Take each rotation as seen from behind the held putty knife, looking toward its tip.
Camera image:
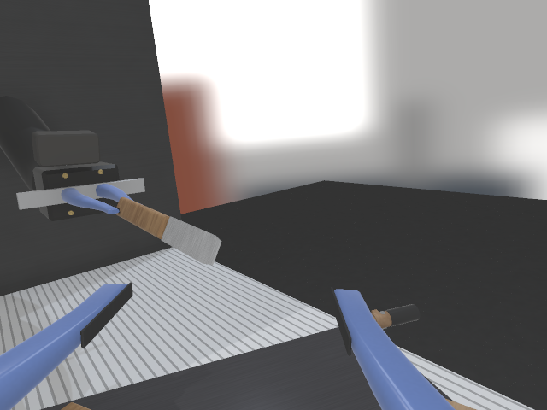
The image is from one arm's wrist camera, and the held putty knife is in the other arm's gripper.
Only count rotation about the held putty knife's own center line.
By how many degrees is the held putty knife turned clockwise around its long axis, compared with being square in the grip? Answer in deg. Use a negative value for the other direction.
-27

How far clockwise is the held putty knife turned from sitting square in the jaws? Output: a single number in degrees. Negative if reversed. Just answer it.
-27
